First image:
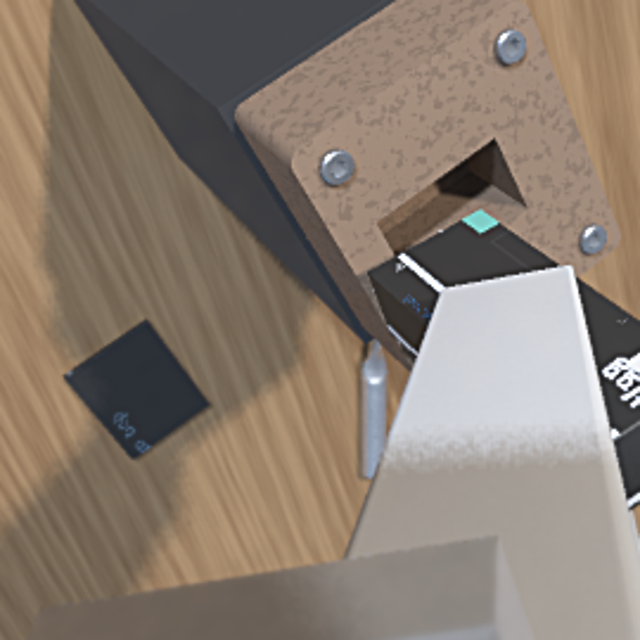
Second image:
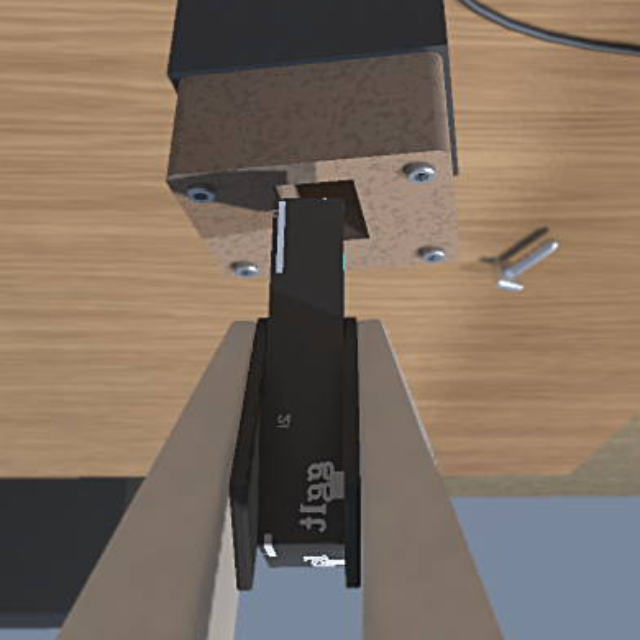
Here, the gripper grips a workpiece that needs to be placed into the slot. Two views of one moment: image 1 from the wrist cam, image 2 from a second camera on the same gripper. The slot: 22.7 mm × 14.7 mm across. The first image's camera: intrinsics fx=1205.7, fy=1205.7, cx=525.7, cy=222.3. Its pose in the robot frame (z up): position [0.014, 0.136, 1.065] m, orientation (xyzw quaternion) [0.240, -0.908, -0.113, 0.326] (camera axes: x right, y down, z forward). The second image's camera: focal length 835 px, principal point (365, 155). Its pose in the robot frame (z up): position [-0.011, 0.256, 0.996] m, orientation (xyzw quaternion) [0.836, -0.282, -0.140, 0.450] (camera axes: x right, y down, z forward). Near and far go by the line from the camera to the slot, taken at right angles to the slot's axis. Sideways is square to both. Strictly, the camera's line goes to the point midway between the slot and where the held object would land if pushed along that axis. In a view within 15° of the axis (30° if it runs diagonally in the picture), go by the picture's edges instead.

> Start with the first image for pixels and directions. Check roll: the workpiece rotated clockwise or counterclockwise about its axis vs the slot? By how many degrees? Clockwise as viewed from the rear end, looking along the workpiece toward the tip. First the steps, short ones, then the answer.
Across its tip, its midline runs from (378, 302) to (489, 240)
Matched to the slot, that would run from (381, 310) to (486, 232)
So it's rolled about 9° clockwise
Answer: 9 degrees clockwise
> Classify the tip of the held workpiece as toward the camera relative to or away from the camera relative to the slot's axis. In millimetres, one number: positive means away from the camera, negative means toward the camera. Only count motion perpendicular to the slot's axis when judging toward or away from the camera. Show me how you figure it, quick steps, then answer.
The first image: tip at (434, 270), slot at (455, 215)
The second image: tip at (310, 226), slot at (323, 213)
Let g be the gap along the axis, d the offset away from the first image's camera, and s the offset downward in the first image
s ≈ 8.5 mm
In the first image it looks 2.4 mm out along the axis: 0.61 g + 0.79 d - 0.03 s = 2.4
In the second image it looks 2.2 mm out along the axis: 0.87 g + 0.25 d - 0.43 s = 2.2
Solving: g = 7.4 mm, d = -2.4 mm
Answer: -2.4
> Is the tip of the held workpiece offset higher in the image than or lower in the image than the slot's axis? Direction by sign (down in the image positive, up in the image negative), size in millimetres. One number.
8.5
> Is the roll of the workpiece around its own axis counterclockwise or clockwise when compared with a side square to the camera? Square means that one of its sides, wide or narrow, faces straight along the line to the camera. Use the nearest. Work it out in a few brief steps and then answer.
Across its tip, its midline runs from (378, 302) to (489, 240)
Square to the camera, that would run from (392, 322) to (476, 220)
So it's rolled about 26° clockwise
Answer: Clockwise
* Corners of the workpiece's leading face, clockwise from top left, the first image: (366, 271), (479, 208), (498, 270), (389, 333)
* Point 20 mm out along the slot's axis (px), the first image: (524, 265)
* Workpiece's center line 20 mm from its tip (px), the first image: (505, 328)
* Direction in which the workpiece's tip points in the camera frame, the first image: [-0.53, -0.36, 0.76]
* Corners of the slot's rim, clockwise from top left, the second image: (272, 186), (353, 179), (370, 238), (297, 244)
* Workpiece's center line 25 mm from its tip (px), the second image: (308, 363)
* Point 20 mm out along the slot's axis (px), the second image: (322, 312)
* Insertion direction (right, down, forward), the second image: [-0.02, -0.83, 0.56]
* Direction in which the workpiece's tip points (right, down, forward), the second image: [-0.02, -0.83, 0.56]
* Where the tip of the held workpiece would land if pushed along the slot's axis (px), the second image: (311, 190)
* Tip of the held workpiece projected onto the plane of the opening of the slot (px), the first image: (411, 251)
